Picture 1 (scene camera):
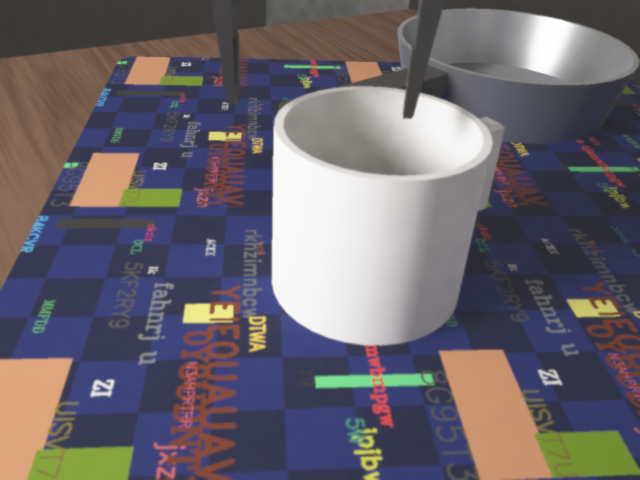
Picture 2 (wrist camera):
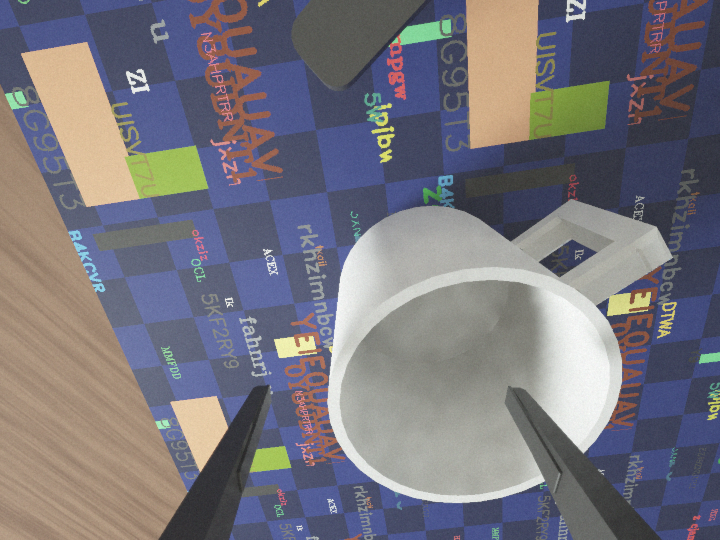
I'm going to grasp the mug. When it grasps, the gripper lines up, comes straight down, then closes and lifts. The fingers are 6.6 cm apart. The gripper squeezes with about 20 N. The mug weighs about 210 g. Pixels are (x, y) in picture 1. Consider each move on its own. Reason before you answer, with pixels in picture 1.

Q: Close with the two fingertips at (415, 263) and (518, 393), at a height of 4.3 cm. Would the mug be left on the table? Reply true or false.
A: Way in: a finger hits the mug at (417, 180).
Answer: true

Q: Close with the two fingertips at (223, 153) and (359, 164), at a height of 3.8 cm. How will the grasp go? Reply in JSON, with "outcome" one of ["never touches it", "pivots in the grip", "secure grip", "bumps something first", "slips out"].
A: Way in: a finger hits the mug at (366, 86).
Answer: {"outcome": "bumps something first"}
